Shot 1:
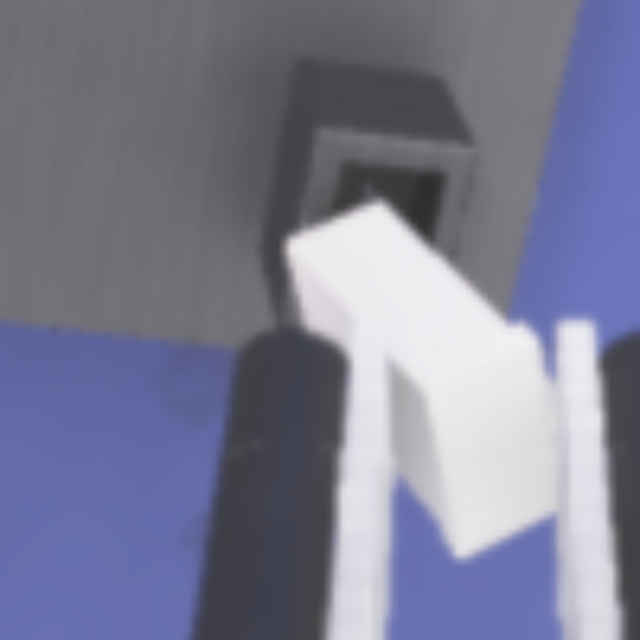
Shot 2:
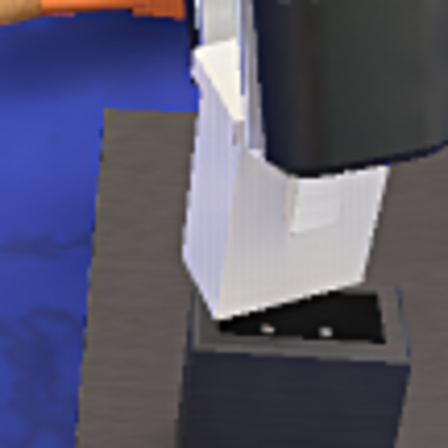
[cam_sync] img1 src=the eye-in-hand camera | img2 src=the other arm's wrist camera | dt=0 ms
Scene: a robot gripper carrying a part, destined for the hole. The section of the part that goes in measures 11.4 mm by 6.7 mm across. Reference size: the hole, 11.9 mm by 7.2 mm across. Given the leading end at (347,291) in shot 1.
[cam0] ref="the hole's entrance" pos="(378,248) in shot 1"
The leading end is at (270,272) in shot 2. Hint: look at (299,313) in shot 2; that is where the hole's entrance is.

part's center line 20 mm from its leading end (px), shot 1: (497,451)
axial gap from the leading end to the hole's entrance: 2 mm
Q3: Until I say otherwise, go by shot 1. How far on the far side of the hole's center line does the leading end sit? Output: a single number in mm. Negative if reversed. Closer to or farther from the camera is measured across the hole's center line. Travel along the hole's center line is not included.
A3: 1
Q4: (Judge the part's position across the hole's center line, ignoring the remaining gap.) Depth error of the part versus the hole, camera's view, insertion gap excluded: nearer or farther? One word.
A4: farther
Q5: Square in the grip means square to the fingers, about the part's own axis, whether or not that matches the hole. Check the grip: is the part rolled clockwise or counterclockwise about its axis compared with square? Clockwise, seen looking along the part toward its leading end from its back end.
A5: counterclockwise
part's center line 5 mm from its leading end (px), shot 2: (278,224)
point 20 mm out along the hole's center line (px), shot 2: (340,56)
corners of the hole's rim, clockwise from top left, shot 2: (218,284), (378,293), (385,344), (218,334)
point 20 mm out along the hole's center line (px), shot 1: (431,396)
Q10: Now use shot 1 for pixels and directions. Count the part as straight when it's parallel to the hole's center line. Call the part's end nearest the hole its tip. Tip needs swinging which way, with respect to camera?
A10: Away from the camera.
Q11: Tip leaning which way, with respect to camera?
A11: Toward the camera.
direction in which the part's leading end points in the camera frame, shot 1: [-0.48, -0.33, 0.81]
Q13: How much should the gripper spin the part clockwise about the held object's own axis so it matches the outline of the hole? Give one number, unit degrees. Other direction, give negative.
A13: 23
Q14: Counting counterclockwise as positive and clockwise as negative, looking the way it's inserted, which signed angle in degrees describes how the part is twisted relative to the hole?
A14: 23°
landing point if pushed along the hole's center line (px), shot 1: (342,276)
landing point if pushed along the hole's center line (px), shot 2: (266,297)
